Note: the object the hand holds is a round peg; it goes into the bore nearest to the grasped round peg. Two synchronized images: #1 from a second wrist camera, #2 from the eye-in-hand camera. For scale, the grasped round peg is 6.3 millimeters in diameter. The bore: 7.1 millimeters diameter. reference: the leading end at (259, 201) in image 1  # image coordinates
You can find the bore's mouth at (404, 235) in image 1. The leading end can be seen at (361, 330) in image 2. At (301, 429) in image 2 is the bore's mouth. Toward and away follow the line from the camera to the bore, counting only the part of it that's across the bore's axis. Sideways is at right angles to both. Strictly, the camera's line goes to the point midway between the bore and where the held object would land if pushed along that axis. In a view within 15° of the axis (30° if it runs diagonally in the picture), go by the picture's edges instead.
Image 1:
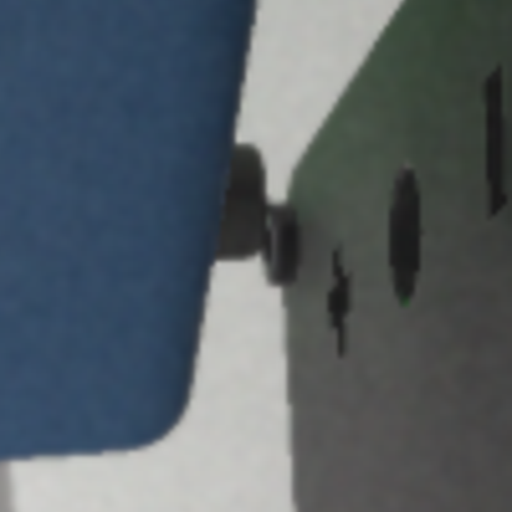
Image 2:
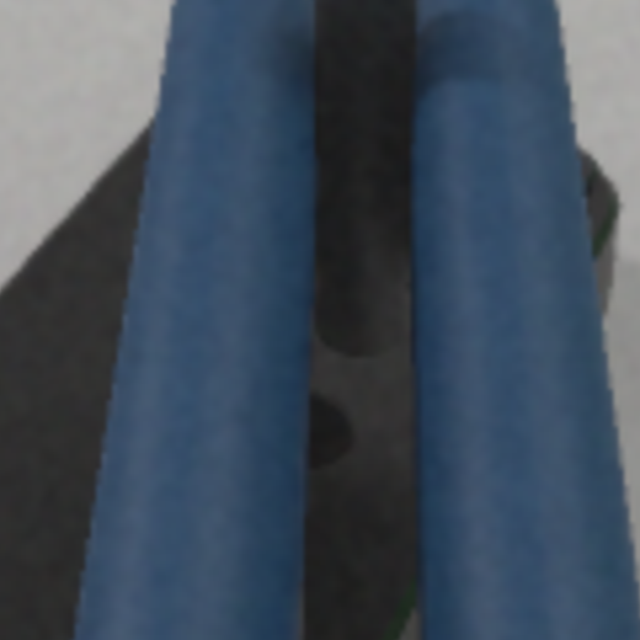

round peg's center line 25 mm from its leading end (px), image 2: (365, 16)
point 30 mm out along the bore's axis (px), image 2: (298, 67)
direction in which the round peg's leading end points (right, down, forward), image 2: [-0.01, 0.82, 0.57]
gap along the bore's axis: 8 mm
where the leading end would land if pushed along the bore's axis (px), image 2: (360, 414)
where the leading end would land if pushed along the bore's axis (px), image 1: (390, 192)
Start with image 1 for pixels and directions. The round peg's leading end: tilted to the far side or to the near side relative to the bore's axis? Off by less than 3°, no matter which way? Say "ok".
ok
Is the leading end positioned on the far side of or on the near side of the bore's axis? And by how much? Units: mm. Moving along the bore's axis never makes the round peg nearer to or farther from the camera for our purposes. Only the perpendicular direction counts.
far side, 4 mm
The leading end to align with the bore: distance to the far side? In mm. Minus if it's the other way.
-4
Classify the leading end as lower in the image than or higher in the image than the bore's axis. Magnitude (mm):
higher, 2 mm
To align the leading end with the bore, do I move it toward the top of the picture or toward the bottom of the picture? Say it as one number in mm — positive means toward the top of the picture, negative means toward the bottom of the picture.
-2
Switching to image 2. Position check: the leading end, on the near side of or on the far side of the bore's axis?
far side
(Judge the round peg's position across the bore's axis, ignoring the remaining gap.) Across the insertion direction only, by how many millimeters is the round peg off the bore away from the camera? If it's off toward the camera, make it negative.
+1 mm
